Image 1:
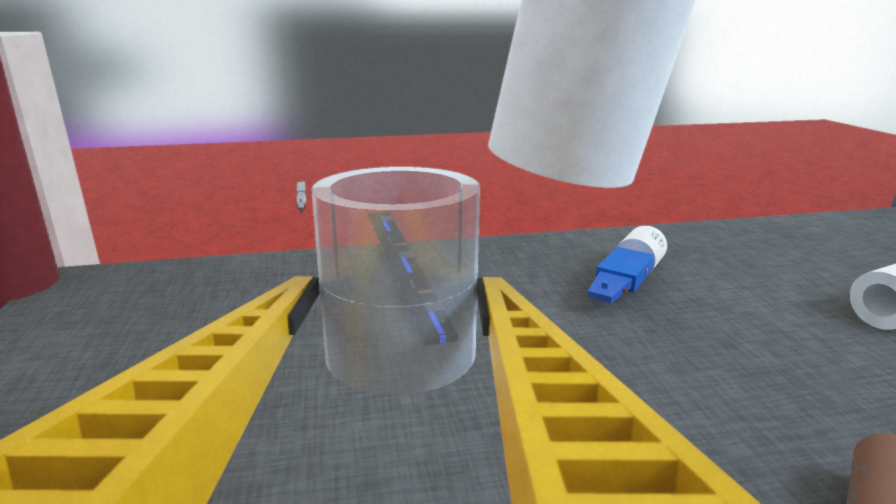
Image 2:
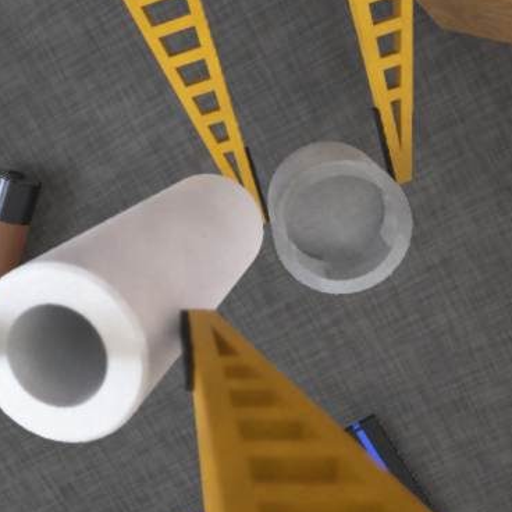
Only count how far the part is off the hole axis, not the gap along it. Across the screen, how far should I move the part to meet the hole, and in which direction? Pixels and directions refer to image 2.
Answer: 34.7 mm to the right
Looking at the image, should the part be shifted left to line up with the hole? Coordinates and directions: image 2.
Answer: No
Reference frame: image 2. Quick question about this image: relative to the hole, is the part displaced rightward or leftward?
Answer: It's displaced leftward.
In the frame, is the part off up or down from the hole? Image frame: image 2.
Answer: up
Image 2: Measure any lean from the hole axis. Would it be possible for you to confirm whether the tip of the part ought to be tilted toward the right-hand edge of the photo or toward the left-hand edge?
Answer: It ought to be tilted toward the left-hand edge.
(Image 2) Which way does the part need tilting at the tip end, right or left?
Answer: Left
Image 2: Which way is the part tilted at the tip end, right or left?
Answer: Right
